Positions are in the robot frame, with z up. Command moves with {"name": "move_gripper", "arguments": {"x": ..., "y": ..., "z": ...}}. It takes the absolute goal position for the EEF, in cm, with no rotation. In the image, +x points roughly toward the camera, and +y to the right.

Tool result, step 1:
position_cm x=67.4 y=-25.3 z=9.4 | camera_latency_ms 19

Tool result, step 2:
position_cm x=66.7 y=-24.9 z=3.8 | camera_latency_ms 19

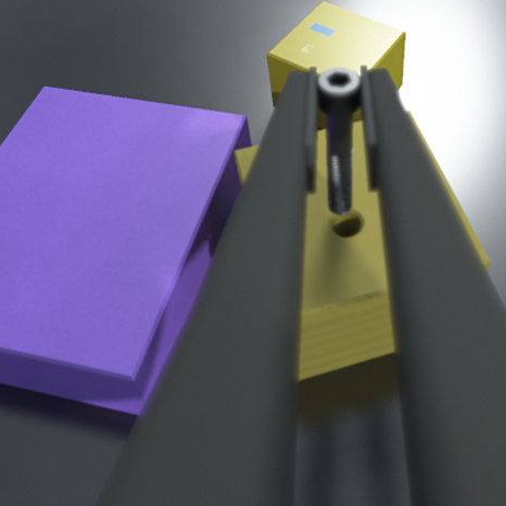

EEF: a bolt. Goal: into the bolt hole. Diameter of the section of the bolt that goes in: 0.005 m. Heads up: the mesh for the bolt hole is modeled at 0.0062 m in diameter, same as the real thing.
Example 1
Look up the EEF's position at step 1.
x=67.4 y=-25.3 z=9.4
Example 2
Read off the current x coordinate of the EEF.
66.7
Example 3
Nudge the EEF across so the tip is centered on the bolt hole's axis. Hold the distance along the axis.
{"name": "move_gripper", "arguments": {"x": 66.9, "y": -24.8, "z": 3.8}}
